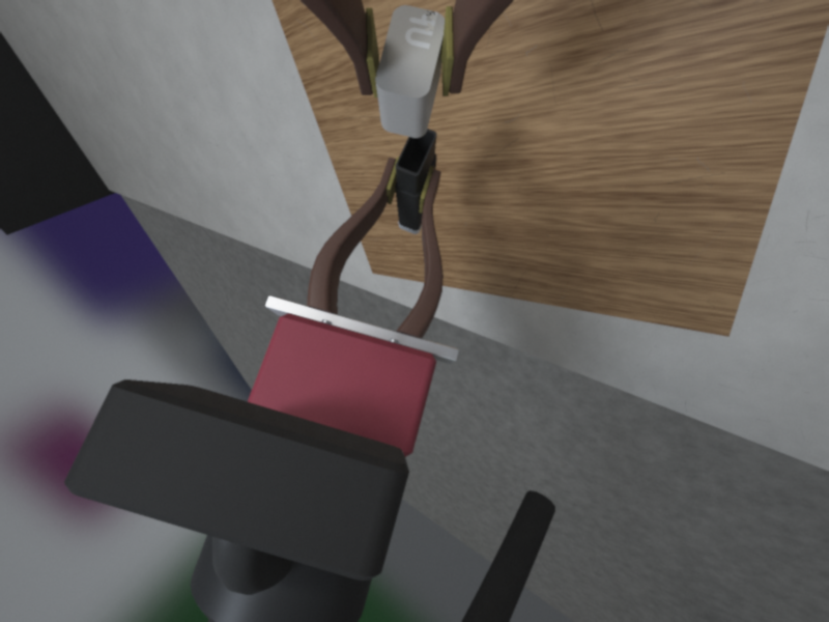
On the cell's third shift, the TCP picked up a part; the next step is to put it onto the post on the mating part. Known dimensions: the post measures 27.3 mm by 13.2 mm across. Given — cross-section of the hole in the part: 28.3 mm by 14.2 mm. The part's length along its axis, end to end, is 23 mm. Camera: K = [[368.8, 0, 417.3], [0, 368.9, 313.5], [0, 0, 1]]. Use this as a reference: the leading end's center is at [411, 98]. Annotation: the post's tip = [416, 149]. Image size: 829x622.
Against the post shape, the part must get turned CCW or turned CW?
CW
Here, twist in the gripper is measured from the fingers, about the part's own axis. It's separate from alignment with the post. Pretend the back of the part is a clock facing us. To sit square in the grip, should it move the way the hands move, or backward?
It should move backward, 14°.
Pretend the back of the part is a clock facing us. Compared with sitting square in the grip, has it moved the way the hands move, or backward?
It has moved the way the hands move, 14°.
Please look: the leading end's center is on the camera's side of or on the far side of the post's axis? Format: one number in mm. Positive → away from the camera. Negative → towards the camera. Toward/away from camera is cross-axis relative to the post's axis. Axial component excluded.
-5.3
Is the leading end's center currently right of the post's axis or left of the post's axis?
left
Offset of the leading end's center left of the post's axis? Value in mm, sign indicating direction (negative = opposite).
2.2
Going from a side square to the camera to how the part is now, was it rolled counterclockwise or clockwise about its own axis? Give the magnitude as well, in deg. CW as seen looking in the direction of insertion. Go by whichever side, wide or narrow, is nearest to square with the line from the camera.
clockwise, 13°
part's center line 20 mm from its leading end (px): [411, 57]
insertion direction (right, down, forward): [-0.01, 0.15, 0.99]
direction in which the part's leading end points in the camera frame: [-0.02, 0.12, 0.99]
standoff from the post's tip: 43.6 mm
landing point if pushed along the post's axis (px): [411, 159]
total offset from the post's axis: 5.7 mm
